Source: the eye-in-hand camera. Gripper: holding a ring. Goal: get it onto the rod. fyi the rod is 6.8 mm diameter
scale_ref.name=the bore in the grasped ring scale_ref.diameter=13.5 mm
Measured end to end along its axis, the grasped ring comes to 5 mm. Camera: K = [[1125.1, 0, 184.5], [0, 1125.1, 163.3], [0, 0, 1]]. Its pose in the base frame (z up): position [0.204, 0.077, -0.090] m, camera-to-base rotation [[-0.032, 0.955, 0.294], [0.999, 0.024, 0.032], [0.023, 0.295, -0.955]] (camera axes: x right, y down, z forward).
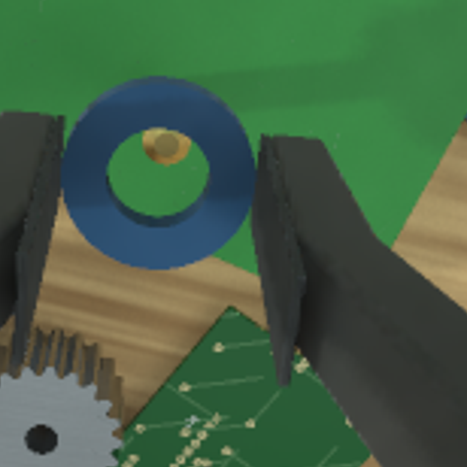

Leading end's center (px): (158, 168)
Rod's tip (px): (166, 144)
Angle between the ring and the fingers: 4°
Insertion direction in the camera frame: [-0.02, -0.29, 0.96]
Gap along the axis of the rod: 7 mm
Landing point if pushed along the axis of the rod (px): (158, 154)
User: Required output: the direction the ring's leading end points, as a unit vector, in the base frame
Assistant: [0.00, 0.00, -1.00]
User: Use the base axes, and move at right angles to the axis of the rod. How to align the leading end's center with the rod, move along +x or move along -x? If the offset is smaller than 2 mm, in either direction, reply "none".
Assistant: none
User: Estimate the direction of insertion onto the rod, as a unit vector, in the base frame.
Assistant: [0.00, 0.00, -1.00]
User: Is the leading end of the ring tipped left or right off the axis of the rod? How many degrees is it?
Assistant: 0°
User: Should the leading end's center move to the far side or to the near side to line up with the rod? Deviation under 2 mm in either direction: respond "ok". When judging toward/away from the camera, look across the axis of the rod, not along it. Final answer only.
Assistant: ok
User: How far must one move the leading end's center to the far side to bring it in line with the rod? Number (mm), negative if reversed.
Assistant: -1
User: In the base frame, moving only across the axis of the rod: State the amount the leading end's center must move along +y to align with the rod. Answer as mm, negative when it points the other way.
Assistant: 1
